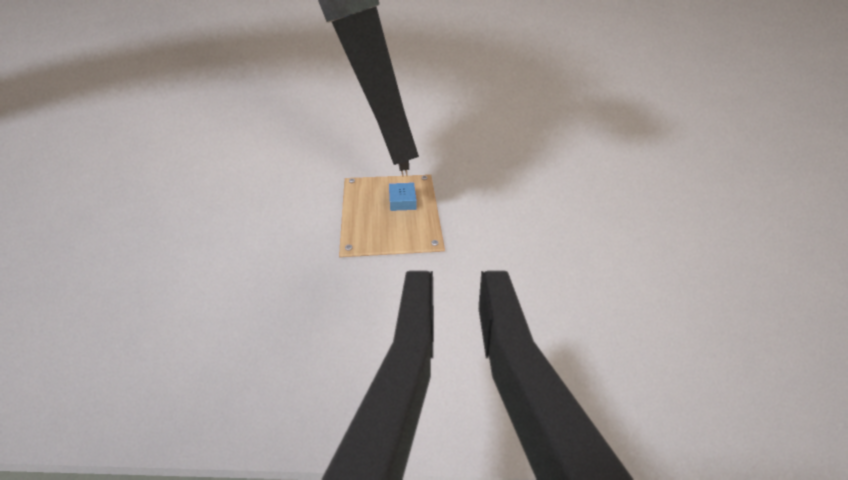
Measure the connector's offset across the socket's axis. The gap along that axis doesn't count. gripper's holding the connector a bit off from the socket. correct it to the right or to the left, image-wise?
to the left
